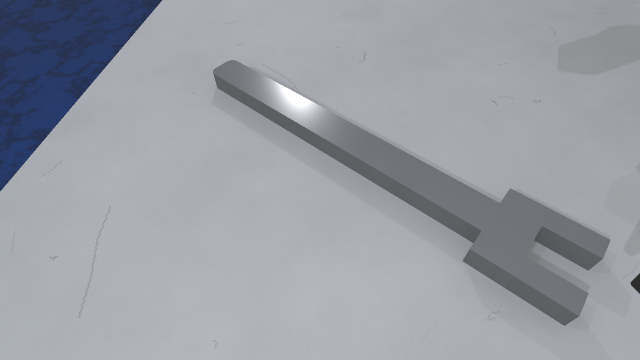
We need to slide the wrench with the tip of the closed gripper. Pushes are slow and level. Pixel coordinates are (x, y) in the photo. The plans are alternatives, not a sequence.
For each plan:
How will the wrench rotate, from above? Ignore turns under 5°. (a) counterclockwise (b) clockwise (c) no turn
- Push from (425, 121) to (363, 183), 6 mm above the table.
b
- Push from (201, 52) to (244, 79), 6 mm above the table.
c
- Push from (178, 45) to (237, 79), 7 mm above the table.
c
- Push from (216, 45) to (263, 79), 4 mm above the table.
c
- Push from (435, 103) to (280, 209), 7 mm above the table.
a
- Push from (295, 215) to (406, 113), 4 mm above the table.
b
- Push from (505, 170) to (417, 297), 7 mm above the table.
b
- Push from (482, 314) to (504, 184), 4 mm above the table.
a
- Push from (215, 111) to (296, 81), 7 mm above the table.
b
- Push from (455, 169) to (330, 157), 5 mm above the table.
c
